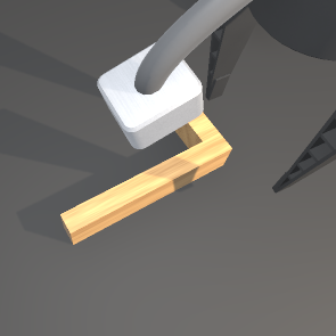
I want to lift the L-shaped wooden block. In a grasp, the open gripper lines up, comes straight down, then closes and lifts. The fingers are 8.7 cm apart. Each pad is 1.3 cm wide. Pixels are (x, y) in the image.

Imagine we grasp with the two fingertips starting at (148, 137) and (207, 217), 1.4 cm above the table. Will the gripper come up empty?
No
